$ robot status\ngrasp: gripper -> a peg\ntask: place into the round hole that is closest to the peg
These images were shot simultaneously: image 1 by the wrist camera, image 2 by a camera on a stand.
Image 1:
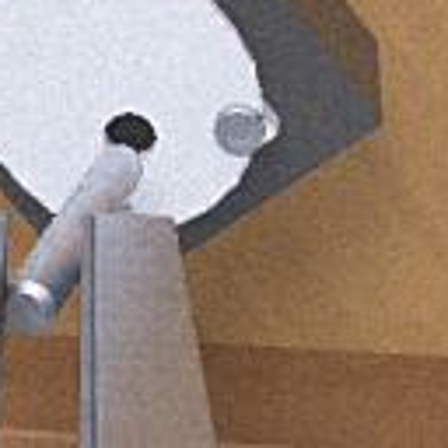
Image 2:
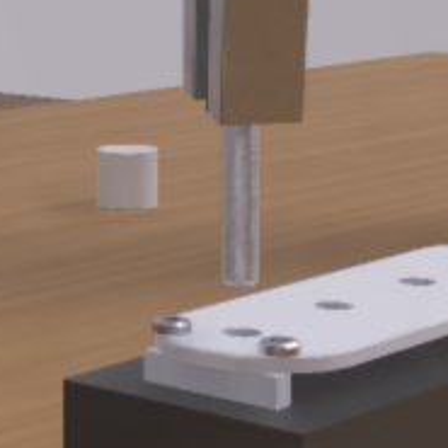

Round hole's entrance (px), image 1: (129, 137)
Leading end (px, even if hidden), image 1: (121, 164)
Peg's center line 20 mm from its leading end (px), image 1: (66, 248)
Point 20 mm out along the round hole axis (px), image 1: (106, 222)
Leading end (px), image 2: (240, 285)
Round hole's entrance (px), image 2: (241, 332)
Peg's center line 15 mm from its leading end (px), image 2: (240, 174)
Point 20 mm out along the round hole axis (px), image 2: (243, 186)
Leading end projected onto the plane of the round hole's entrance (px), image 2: (239, 332)
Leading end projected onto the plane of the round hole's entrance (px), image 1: (128, 139)

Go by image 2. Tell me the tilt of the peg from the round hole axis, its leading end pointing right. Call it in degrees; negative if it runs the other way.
1

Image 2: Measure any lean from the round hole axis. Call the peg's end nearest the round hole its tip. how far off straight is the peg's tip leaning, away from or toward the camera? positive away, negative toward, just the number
-8°

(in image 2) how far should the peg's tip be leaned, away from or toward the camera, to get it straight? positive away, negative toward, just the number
+8°

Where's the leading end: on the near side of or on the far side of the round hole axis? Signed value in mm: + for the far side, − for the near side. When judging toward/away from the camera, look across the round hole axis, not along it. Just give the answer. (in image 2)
0.1
